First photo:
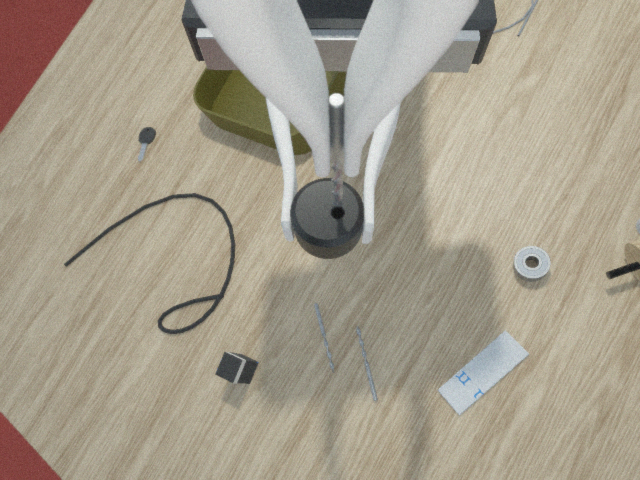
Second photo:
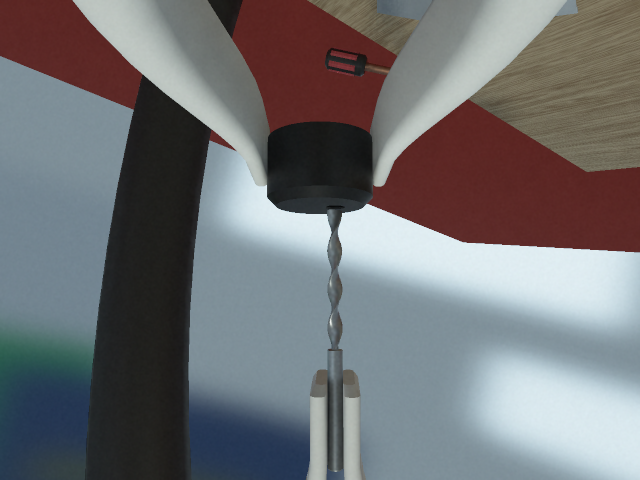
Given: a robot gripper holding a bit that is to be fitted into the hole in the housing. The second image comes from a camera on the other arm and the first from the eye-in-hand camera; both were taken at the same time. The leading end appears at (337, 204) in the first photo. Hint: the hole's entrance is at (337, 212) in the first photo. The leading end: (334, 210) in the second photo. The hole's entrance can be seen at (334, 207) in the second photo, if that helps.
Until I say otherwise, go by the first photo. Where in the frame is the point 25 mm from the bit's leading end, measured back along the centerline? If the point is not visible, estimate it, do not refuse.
(337, 171)
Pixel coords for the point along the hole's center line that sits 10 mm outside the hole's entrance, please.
(337, 201)
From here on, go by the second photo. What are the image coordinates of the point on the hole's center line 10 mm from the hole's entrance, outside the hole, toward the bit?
(335, 246)
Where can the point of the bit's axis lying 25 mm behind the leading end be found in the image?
(334, 312)
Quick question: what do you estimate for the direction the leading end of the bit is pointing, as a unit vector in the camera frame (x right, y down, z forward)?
[0.00, -0.99, 0.12]
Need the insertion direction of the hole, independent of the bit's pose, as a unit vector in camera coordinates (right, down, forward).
[0.00, -0.99, 0.12]
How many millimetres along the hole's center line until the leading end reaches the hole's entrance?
1.3 mm
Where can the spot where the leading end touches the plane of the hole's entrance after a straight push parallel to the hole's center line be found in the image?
(334, 205)
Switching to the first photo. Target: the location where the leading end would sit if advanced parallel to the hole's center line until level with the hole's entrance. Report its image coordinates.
(337, 205)
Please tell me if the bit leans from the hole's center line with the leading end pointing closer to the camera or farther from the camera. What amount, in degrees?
0°
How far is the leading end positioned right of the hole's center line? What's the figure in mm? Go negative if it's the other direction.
-0.1
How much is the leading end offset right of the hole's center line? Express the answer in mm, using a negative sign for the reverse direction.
-0.1
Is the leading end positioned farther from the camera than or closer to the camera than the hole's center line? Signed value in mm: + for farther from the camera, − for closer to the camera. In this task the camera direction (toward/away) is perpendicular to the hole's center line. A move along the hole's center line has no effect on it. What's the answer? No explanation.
2.6
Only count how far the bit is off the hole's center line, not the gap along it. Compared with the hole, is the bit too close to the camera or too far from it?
Too far
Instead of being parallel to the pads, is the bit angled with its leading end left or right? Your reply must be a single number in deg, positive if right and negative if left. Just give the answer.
0
